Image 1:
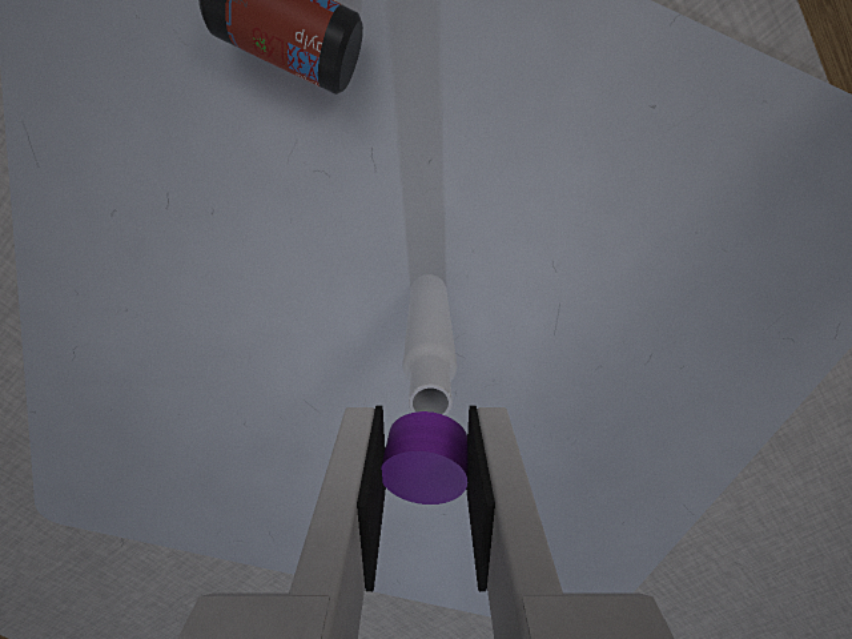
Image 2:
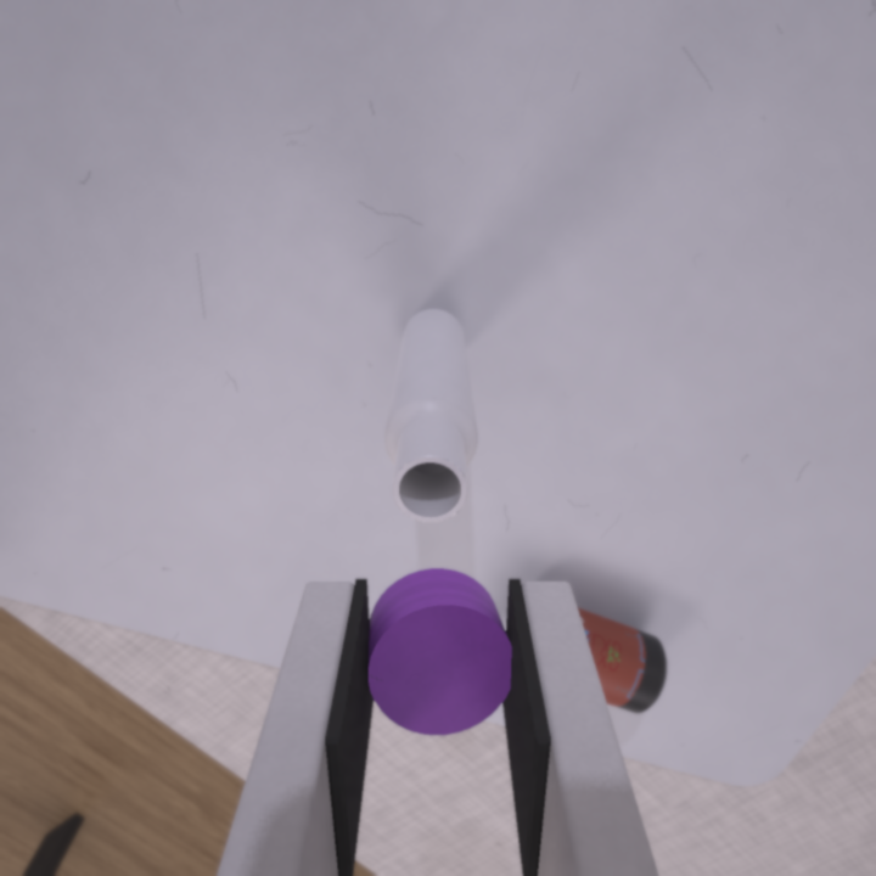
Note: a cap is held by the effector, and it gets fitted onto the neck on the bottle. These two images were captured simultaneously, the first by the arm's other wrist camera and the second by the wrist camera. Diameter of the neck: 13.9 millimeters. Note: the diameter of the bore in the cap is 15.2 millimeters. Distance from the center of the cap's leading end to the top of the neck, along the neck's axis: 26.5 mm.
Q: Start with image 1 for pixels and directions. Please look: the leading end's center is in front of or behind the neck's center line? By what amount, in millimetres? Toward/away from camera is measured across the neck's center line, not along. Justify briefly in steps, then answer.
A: Image 1: leading end at (428, 438), neck at (430, 403)
Image 2: leading end at (434, 627), neck at (430, 490)
Let g be the gap along the axis, d the offset away from image 1's camera, and s the offset to the right in image 1
s ≈ -0.7 mm
In image 1 it looks 8.4 mm out along the axis: 0.59 g + 0.81 d = 8.4
In image 2 it looks 20.4 mm out along the axis: 0.48 g - 0.88 d + 0.04 s = 20.4
Solving: g = 26.4 mm, d = -8.8 mm
So: In front, 8.8 mm

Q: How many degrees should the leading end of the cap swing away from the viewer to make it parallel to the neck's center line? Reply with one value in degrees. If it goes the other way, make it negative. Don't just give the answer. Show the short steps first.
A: Leading end at (428, 438)
10 mm back along its center line: (423, 474)
If it were straight, that would be at (428, 469)
The difference has a component of 5.9 px away from the viewer
At about 3.4 px/mm, that's 5.9 / 3.4 = 1.7 mm
Its rear end leans asin(1.7 / 10) = 10° that way, so its leading end points toward the viewer
So: 10

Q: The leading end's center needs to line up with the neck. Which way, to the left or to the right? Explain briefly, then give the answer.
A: Leading end at (428, 438), neck at (430, 403)
Gap along the axis ≈ 26.5 mm
Pushed straight on, it lands at (427, 379)
Its miss has a component of 2.4 px to the left
Scale that way ≈ 3.22 px/mm
Offset = 2.4 / 3.22 = 0.7 mm
So: Right

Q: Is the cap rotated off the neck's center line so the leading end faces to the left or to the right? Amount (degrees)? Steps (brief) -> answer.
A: Leading end at (428, 438)
10 mm back along its center line: (423, 474)
If it were straight, that would be at (428, 469)
The difference has a component of 4.7 px to the left
At about 4.49 px/mm, that's 4.7 / 4.49 = 1.0 mm
Its rear end leans asin(1.0 / 10) = 6° that way, so its leading end points to the right
So: Right, 6°
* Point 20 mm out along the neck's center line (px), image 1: (431, 447)
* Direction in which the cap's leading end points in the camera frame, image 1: [0.10, -0.56, 0.82]
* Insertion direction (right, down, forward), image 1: [0.00, -0.41, 0.91]
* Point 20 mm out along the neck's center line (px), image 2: (428, 553)
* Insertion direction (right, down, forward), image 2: [0.00, -0.41, 0.91]
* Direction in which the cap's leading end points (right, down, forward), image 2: [-0.10, -0.24, 0.97]
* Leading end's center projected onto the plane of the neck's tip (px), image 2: (434, 531)

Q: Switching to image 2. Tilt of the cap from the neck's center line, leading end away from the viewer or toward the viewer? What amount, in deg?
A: Away, 10°

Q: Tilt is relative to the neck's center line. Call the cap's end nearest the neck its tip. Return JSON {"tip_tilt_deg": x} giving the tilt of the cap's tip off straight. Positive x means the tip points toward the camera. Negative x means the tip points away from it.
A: {"tip_tilt_deg": -10}
